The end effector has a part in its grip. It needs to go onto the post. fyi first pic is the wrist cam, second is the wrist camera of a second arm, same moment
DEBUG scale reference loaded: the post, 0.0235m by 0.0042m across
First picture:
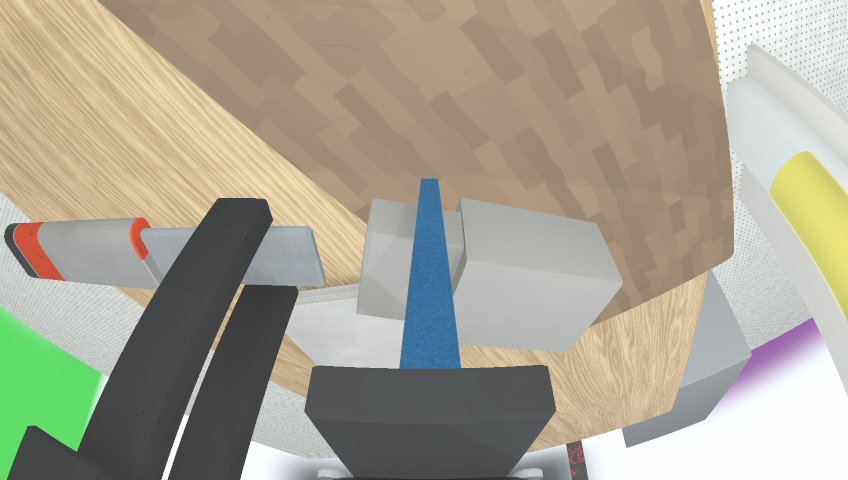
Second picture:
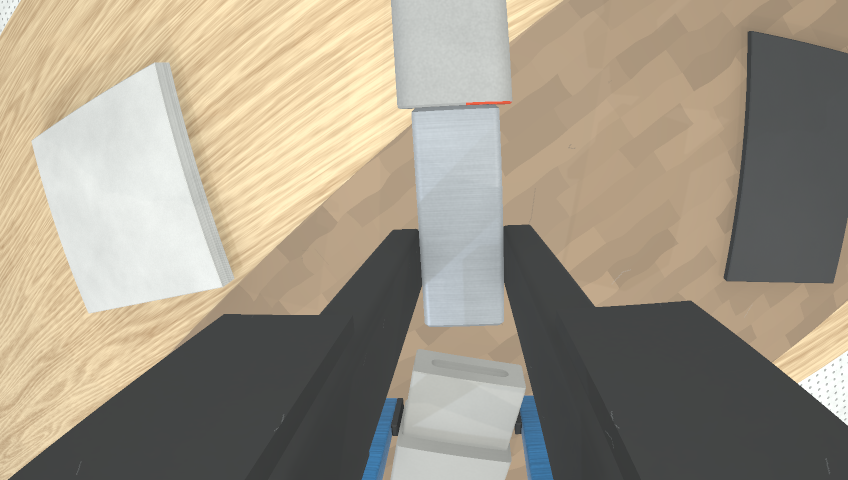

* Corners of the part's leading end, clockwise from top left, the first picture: (372, 196), (361, 279), (355, 315), (365, 232)
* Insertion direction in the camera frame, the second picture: [-0.06, -0.97, -0.25]
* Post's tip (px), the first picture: (318, 257)
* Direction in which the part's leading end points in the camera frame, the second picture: [0.15, -0.95, -0.26]
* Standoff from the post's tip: 13.8 mm
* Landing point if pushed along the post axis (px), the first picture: (316, 259)
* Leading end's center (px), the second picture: (470, 368)
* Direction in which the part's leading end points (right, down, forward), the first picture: [-0.98, -0.15, -0.13]
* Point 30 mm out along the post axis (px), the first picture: (420, 258)
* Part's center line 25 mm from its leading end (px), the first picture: (449, 272)

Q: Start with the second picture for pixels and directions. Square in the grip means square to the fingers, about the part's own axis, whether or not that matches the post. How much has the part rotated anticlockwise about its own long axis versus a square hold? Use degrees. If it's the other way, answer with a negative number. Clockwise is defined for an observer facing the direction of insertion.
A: 0.0
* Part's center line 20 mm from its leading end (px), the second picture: (458, 420)
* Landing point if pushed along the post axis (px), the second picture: (469, 327)

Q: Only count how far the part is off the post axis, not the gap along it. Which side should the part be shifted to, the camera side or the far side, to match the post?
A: The far side, 2.0 mm.

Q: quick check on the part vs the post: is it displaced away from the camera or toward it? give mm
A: toward the camera, 2.0 mm
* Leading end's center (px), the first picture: (363, 259)

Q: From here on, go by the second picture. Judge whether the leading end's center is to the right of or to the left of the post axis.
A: Right

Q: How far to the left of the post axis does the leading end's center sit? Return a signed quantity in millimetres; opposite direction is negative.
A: -1.3

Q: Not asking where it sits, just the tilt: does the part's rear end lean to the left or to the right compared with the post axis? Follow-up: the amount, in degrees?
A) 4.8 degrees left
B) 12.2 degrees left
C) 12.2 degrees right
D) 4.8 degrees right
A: B

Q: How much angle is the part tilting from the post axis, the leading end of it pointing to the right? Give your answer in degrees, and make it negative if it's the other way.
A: 12.2
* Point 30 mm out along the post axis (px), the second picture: (466, 408)

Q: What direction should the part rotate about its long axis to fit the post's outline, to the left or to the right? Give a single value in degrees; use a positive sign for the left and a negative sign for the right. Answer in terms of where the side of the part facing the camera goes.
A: 0.0
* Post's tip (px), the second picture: (464, 324)
